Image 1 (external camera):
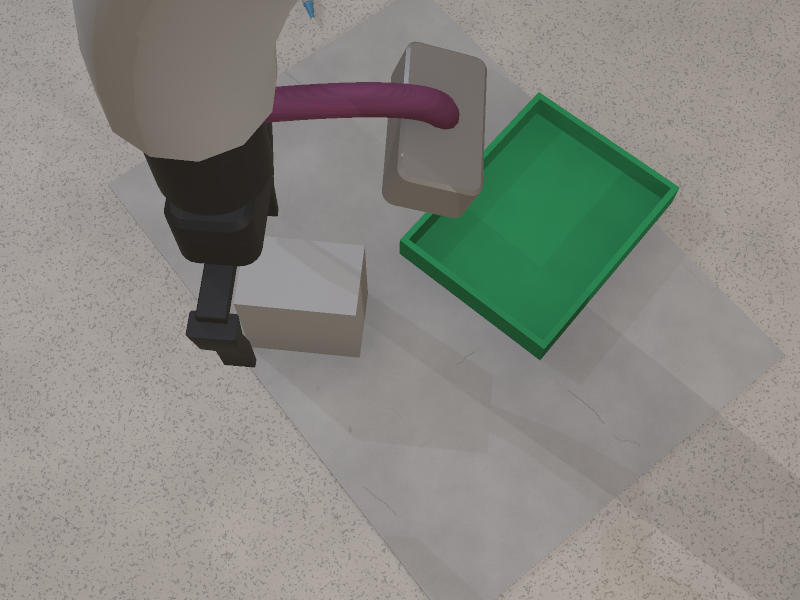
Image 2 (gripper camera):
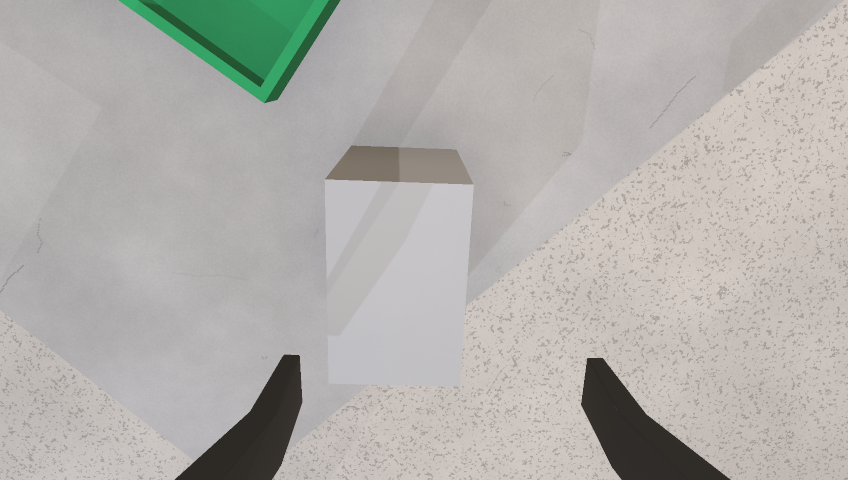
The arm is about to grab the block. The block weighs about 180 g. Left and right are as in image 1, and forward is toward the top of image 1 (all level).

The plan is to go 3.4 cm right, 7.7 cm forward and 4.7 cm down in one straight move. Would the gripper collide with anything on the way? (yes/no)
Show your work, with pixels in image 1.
Path of the gripper's tip: (252, 284) to (323, 201)
Height above the table: 8.3 cm to 3.6 cm
After 4.3 cm, a finger hits the block at (289, 308).
Answer: yes
